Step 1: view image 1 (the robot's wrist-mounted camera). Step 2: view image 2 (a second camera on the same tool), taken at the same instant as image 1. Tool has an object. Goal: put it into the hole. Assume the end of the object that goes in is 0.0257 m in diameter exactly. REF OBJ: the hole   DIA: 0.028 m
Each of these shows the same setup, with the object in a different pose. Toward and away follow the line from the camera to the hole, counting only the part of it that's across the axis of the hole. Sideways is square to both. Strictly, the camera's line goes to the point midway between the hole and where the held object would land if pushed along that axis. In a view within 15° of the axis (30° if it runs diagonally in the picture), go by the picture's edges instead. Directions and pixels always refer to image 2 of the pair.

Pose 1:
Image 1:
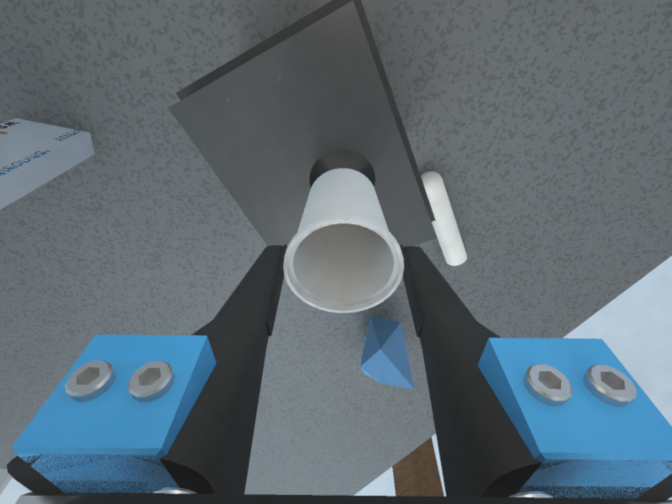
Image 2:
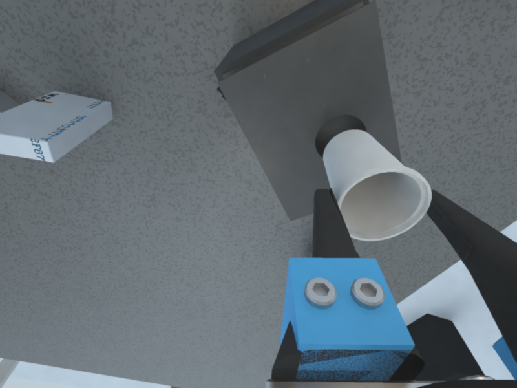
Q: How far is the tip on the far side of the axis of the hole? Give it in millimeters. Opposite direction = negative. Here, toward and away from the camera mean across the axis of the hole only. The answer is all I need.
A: 0.0

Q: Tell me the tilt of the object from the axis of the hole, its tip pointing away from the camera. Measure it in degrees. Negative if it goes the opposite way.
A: 0

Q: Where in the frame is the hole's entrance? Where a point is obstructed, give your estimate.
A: [340, 139]

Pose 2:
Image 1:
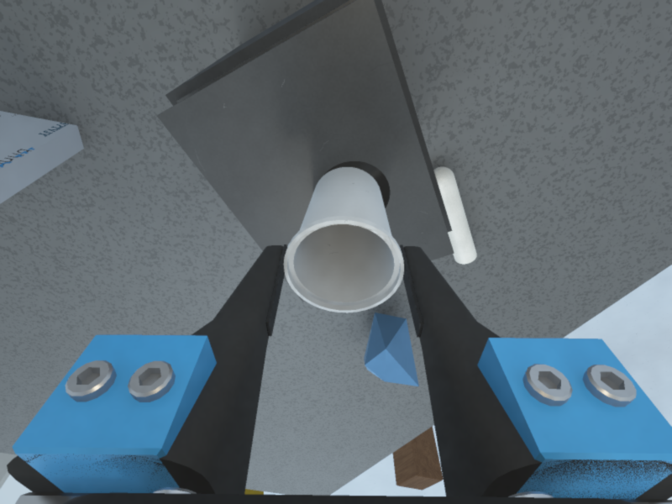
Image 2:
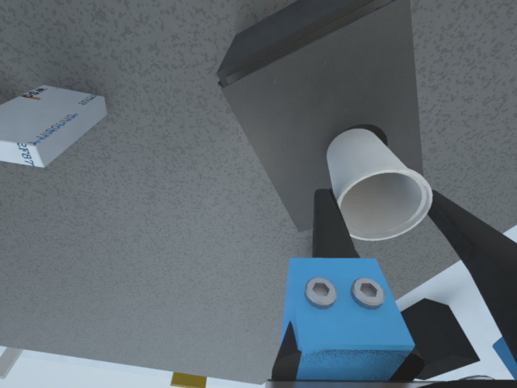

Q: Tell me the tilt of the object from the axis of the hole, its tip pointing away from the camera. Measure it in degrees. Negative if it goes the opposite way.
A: +3

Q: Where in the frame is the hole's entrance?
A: [357, 150]

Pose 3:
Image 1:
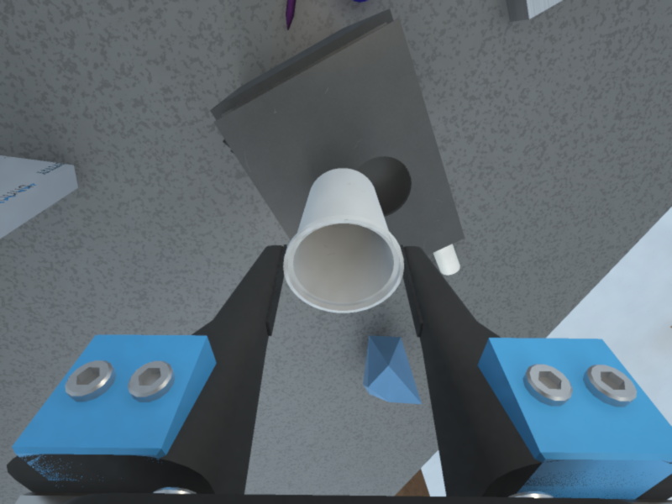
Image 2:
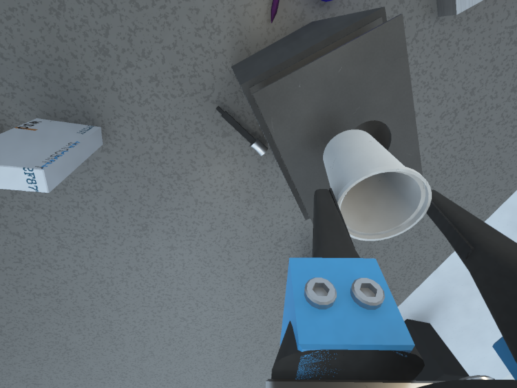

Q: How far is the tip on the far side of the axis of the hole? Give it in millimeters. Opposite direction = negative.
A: -17.5

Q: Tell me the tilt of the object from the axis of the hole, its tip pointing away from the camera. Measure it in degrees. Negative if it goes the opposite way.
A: +4

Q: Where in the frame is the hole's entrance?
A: [367, 145]

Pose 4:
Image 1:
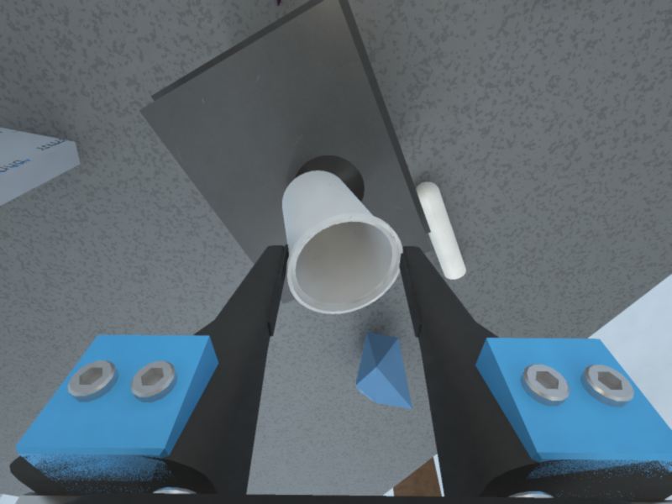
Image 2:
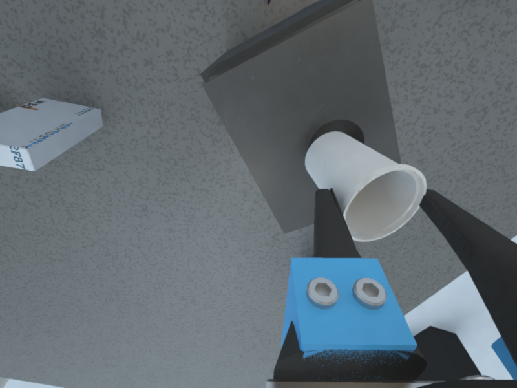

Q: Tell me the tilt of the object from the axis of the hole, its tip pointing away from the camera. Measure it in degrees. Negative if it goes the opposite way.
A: -9

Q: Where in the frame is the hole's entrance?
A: [336, 146]
